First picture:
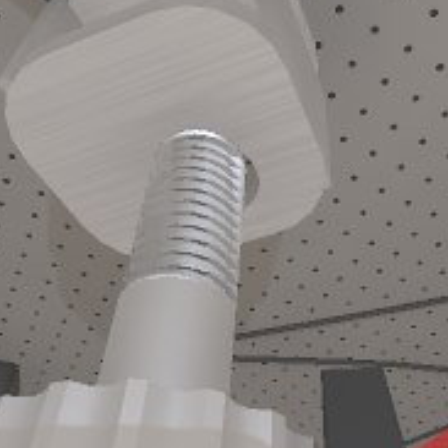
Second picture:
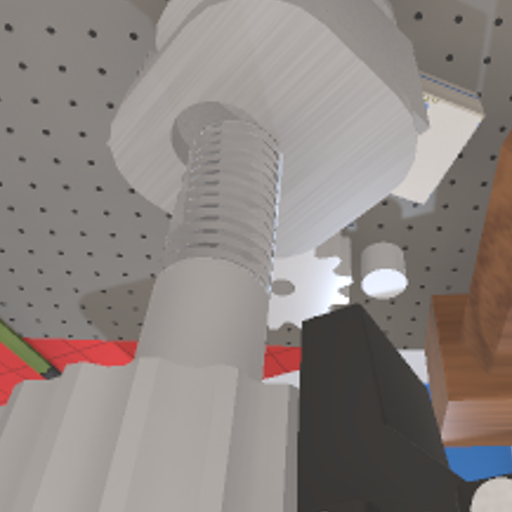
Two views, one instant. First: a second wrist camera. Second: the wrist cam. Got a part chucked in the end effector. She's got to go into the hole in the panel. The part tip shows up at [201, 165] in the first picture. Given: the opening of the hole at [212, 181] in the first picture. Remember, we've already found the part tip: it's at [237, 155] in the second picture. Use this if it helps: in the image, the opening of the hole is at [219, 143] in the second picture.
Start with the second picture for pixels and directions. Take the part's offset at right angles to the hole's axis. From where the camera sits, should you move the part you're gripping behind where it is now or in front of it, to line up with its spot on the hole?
In front
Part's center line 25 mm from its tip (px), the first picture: [187, 248]
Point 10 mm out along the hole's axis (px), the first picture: [208, 211]
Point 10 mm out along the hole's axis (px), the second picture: [212, 172]
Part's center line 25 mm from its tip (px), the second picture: [223, 235]
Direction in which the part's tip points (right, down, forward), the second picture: [-0.01, -0.74, 0.67]
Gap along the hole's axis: 0.1 mm
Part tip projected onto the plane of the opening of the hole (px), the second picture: [237, 155]
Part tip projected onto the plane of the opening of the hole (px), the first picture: [201, 165]
